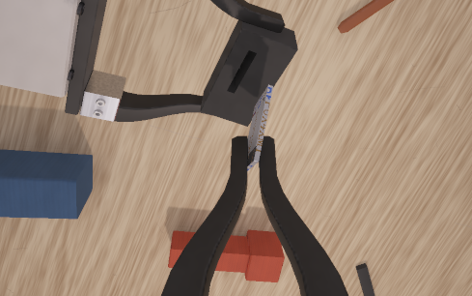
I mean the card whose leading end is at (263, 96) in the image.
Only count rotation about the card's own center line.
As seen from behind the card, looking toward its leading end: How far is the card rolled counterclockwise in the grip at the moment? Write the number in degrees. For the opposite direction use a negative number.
-13.8
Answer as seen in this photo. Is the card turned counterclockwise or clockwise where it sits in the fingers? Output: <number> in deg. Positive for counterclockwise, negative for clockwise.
-13.8
